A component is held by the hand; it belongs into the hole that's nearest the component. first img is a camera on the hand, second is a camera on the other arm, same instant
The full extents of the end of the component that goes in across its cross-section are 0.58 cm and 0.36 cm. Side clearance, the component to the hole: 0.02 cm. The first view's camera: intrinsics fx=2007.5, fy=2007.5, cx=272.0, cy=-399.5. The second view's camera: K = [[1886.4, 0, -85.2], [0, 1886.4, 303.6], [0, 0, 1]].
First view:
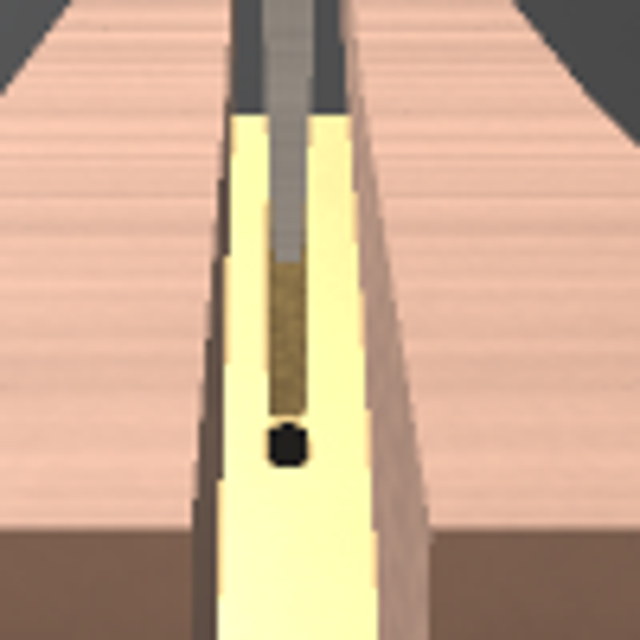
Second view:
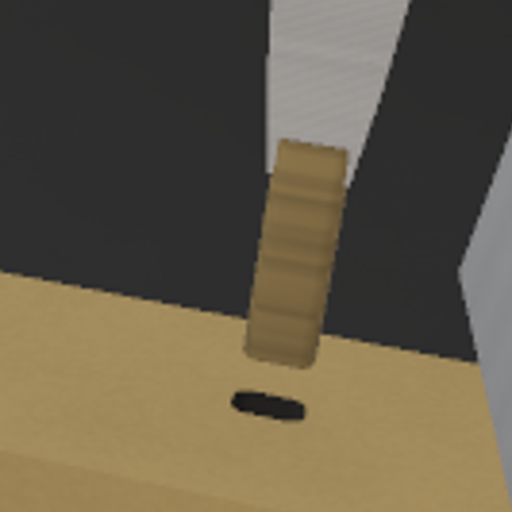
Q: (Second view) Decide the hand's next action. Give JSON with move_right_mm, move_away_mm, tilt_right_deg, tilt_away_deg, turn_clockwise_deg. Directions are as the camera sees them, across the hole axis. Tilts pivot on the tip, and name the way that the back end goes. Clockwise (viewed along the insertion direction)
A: {"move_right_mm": -0.1, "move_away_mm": 0.0, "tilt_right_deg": 0, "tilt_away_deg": 0, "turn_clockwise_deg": 0}
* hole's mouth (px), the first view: (287, 445)
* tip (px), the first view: (287, 399)
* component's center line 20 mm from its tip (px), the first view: (287, 198)
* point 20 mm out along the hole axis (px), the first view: (287, 247)
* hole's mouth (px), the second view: (268, 406)
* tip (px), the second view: (279, 355)
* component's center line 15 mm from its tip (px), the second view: (308, 184)
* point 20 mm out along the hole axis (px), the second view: (307, 181)
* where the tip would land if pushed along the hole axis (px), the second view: (270, 406)
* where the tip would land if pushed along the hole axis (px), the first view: (287, 446)
